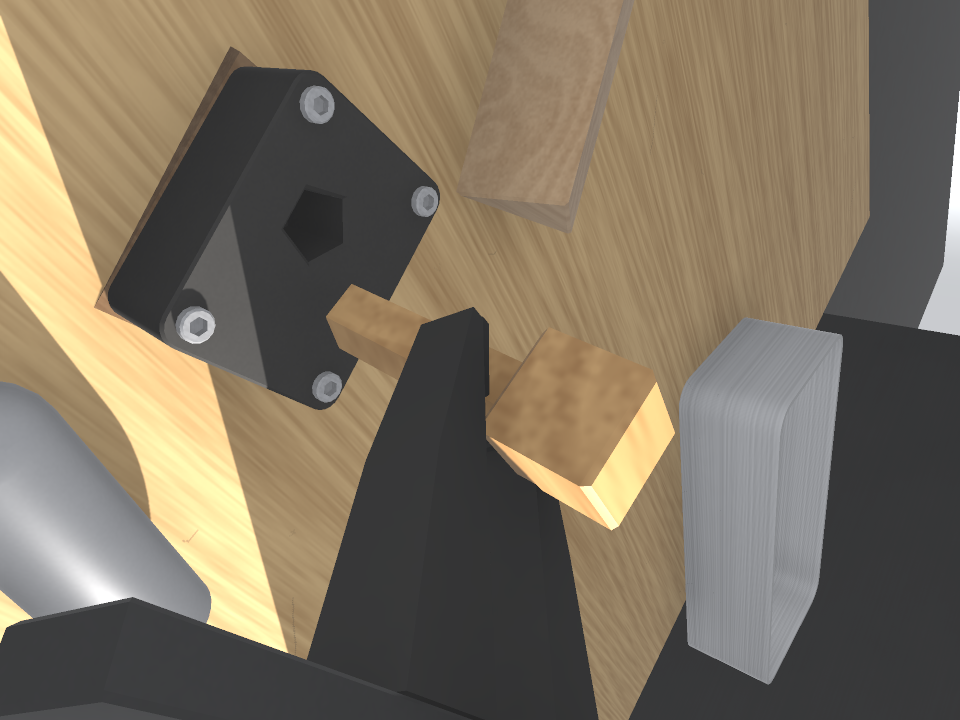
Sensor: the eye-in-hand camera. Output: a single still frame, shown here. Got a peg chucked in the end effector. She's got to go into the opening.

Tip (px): [352, 315]
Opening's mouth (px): [319, 225]
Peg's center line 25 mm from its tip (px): [444, 361]
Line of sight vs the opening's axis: 36°
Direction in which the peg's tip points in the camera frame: [-0.74, -0.36, 0.56]
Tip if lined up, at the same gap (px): [352, 235]
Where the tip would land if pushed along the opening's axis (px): [320, 302]
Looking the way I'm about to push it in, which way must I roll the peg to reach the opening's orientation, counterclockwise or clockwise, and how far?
Counterclockwise, 11°.
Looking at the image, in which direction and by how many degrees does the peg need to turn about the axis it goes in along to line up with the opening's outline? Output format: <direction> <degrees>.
counterclockwise 11
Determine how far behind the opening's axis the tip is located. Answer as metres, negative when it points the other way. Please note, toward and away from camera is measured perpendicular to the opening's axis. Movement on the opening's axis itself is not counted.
0.0062
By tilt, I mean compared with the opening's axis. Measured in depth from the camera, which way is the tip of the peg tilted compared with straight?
Toward the camera
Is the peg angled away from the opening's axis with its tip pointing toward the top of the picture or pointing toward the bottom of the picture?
Up
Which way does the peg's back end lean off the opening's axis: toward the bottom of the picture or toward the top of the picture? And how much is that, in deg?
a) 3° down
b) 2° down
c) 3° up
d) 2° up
a
